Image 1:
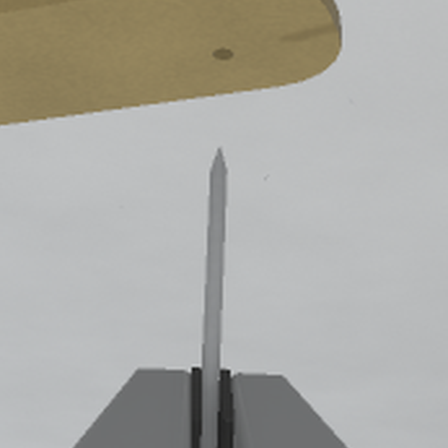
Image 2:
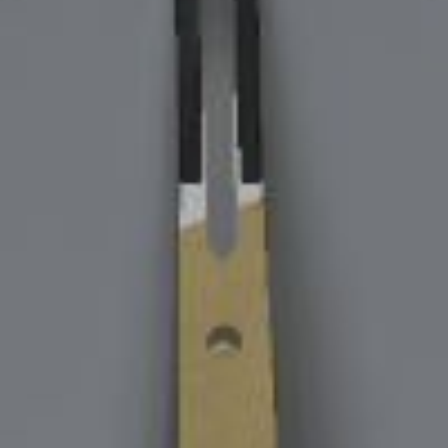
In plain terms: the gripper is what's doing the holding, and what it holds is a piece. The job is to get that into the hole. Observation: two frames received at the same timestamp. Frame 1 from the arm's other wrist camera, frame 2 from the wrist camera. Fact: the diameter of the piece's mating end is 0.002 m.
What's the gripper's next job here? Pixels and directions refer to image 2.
It's lined up and straight, so push it straight in.
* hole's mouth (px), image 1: (223, 54)
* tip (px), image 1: (219, 147)
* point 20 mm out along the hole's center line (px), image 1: (217, 205)
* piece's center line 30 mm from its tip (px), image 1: (209, 396)
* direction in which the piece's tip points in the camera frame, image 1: [0.05, -0.93, 0.37]
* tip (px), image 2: (222, 262)
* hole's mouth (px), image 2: (224, 342)
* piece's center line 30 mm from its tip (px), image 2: (217, 27)
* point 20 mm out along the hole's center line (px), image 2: (221, 211)
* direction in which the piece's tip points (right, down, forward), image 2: [0.03, 0.65, 0.76]
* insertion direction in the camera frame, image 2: [0.03, 0.65, 0.76]
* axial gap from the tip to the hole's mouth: 12.6 mm
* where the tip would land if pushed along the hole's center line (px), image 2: (224, 342)
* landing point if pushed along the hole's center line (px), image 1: (223, 54)
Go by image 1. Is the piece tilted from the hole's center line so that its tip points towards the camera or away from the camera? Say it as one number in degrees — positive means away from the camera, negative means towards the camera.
0
